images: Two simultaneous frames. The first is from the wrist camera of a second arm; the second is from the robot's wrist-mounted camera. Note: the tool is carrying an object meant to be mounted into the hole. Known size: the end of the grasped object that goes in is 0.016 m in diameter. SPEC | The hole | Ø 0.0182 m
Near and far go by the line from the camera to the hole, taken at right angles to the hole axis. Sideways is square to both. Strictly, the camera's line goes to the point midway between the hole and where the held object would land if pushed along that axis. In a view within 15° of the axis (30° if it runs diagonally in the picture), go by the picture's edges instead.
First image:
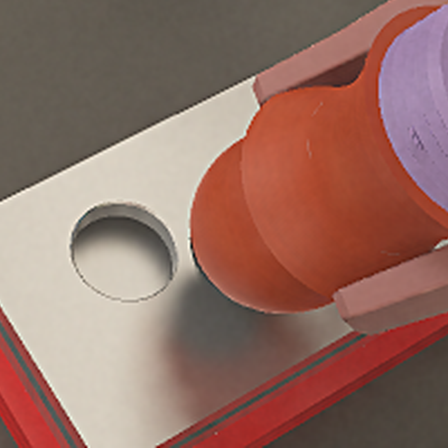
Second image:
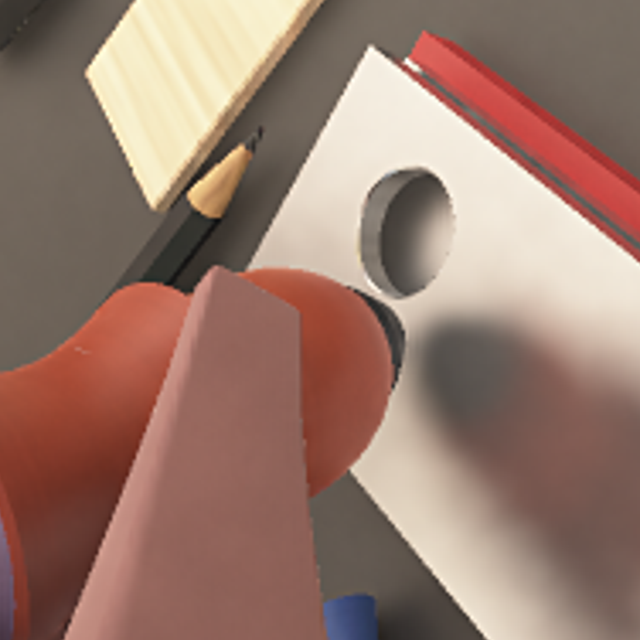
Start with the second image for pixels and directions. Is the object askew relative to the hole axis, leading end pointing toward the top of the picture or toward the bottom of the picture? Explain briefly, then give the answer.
Leading end at [379, 334]
50 mm back along its center line: [68, 475]
If it were straight, that would be at [66, 293]
The difference has a component of 179.5 px toward the bottom of the picture
At about 9.71 px/mm, that's 179.5 / 9.71 = 18.5 mm
Its rear end leans asin(18.5 / 50) = 22° that way, so its leading end points toward the top of the picture
Answer: up
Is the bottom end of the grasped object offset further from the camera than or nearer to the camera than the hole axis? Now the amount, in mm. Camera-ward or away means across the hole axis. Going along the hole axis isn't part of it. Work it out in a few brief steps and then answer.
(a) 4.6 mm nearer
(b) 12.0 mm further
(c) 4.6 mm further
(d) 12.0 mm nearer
The second image: leading end at [379, 334], hole at [403, 230]
The first image: leading end at [216, 256], hole at [124, 249]
Let g be the gap along the axis, d the offset away from the second image's camera, and s the offset downward in the second image
s ≈ 14.4 mm
In the second image it looks 0.3 mm out along the axis: 0.69 g + 0.73 d - 0.04 s = 0.3
In the first image it looks 3.6 mm out along the axis: 0.48 g - 0.85 d - 0.23 s = 3.6
Solving: g = 6.2 mm, d = -4.6 mm
Answer: a
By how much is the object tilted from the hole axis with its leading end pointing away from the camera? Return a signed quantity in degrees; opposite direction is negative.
+3
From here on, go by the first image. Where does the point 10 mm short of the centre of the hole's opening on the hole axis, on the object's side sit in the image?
[132, 222]
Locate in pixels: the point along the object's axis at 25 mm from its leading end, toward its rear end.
[299, 212]
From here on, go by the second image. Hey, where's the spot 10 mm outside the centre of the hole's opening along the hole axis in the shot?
[354, 220]
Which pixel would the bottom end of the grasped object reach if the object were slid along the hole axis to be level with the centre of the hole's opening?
[409, 338]
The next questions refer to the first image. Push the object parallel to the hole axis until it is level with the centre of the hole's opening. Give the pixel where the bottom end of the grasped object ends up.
[210, 273]
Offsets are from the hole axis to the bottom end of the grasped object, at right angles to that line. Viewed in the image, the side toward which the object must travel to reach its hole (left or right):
Left
